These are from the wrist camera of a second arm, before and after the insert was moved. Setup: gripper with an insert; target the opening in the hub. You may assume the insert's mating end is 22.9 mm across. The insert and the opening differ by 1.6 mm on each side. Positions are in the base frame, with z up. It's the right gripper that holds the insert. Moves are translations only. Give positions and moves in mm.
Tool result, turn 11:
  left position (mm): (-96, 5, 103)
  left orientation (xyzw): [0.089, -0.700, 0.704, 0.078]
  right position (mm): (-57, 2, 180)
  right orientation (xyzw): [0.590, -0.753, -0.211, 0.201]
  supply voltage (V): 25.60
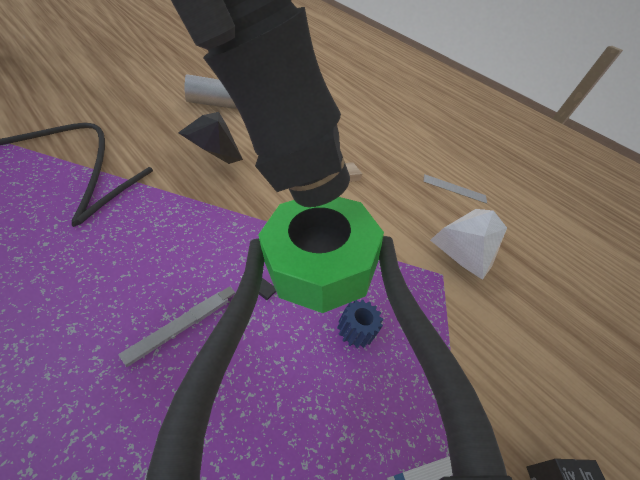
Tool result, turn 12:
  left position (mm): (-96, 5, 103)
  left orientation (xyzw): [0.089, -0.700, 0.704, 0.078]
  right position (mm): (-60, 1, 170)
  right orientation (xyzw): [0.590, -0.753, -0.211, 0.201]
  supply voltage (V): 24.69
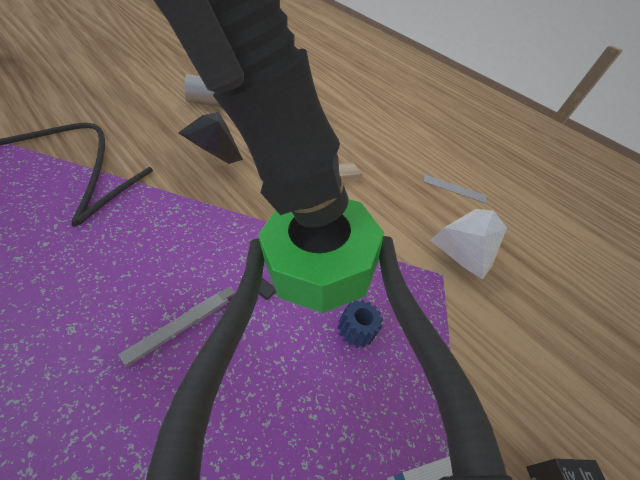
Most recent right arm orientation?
[0.590, -0.753, -0.211, 0.201]

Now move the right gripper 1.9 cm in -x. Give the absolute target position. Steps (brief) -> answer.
Now at (-60, 1, 170)
Move by (-19, 0, 0)
x: -60 - 19 = -79
y: 1 + 0 = 1
z: 170 + 0 = 170
=> (-79, 1, 170)
